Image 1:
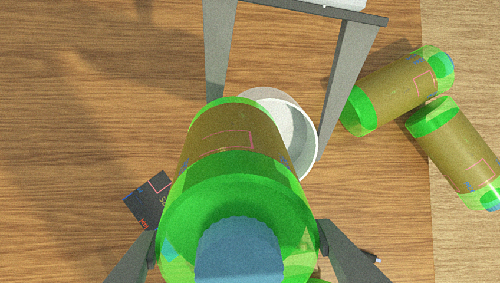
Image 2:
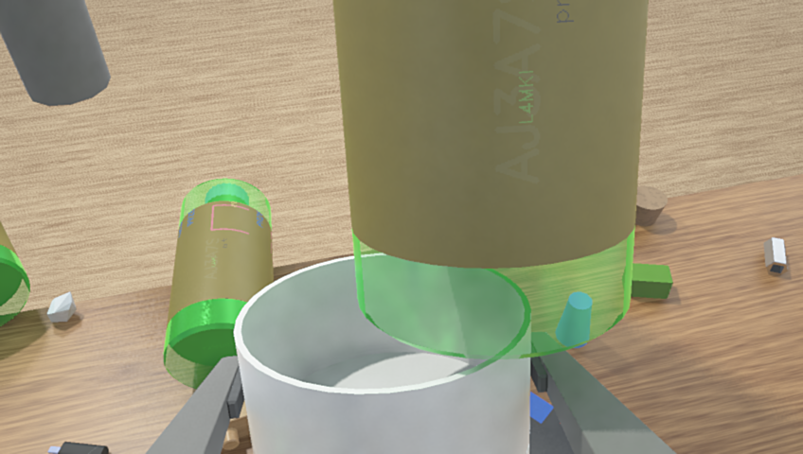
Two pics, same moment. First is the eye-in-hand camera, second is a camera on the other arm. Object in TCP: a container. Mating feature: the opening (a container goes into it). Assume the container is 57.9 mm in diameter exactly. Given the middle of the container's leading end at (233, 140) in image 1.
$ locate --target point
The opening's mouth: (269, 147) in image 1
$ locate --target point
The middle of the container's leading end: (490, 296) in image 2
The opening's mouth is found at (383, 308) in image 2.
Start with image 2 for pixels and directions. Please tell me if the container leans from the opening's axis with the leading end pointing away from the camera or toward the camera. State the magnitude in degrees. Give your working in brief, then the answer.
If it were straight, the container would be seen about 64° from end-on
It's seen about 65° from end-on
Its back end leans 65 - 64 = 1° away from the camera, so its leading end points toward the camera
So: toward, 1°
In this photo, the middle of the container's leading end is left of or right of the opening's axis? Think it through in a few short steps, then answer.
Leading end at (490, 296), opening at (383, 308)
Gap along the axis ≈ 1.9 mm
Pushed straight in, it lands at (490, 303)
Its miss has a component of 107.5 px right
Scale that way ≈ 4.54 px/mm
Offset = 107.5 / 4.54 = 23.7 mm
So: right
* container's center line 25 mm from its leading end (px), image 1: (234, 153)
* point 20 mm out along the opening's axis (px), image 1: (272, 157)
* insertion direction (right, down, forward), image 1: [-0.07, -0.28, 0.96]
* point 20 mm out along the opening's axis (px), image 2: (377, 223)
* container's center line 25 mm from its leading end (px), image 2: (489, 186)
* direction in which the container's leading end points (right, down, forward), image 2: [0.05, 0.95, 0.31]
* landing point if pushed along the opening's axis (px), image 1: (233, 139)
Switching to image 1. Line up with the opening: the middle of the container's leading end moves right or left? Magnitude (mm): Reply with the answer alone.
right, 21.4 mm
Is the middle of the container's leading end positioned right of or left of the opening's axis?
left
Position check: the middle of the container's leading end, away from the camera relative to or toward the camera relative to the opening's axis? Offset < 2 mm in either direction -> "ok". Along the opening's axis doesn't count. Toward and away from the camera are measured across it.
toward
